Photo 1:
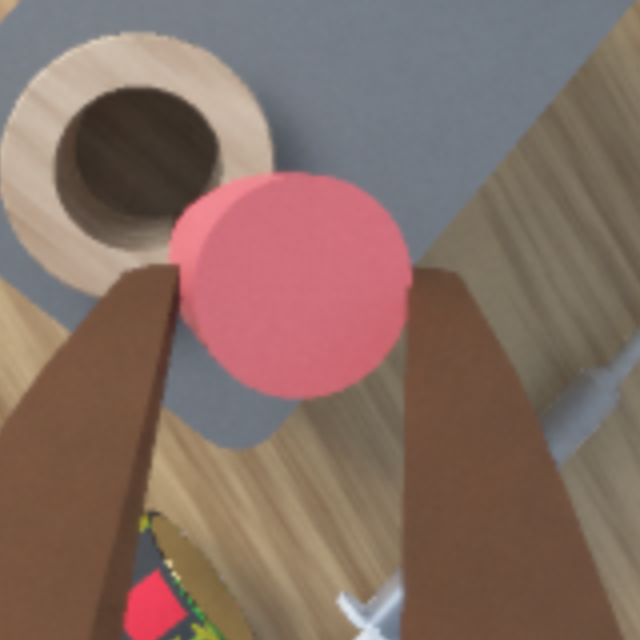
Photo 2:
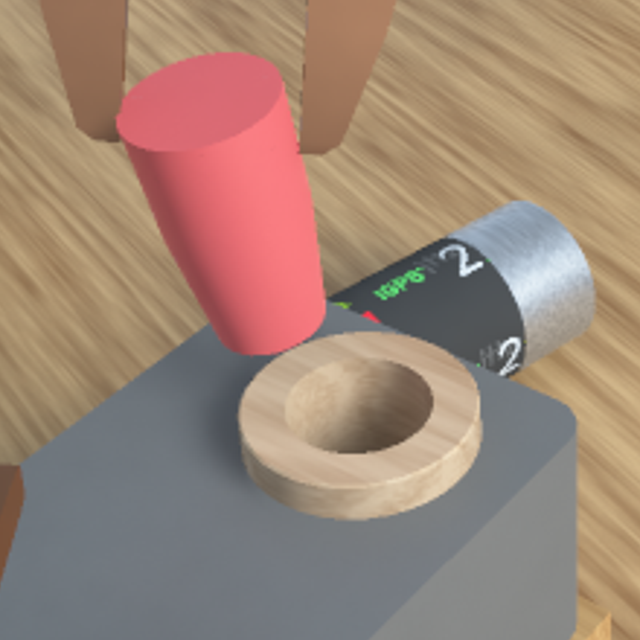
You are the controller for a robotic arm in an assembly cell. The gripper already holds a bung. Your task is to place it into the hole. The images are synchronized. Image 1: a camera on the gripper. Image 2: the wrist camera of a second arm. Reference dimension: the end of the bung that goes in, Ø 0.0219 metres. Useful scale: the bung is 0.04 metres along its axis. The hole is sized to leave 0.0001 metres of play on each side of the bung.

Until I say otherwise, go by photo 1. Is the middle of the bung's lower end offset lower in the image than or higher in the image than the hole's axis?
lower

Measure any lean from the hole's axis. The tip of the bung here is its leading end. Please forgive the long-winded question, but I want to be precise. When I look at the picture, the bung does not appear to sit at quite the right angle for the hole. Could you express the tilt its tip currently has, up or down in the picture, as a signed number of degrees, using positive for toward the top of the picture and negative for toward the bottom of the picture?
-2.6°

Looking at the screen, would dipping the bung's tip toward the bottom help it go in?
No

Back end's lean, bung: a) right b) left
a

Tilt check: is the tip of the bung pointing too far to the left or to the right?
left
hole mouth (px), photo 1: (139, 169)
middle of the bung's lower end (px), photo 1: (234, 254)
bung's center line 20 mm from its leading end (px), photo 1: (266, 268)
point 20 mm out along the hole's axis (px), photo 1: (134, 182)
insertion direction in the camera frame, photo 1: [-0.18, -0.03, 0.98]
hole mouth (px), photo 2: (359, 404)
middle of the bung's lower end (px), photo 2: (271, 317)
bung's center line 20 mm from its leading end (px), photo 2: (236, 213)
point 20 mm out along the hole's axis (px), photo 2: (349, 296)
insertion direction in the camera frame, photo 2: [0.01, 0.81, 0.59]
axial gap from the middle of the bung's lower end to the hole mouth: 10 mm
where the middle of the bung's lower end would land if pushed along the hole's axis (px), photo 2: (277, 367)
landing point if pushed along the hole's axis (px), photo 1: (231, 244)

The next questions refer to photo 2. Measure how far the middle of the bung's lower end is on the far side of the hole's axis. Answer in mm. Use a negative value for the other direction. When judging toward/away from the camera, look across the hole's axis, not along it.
11

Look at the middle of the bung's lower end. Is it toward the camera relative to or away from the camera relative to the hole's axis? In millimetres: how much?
11 mm away

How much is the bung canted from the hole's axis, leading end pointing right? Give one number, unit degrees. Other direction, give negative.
9.0

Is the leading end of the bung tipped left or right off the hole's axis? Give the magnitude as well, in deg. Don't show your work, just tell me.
9.0° right
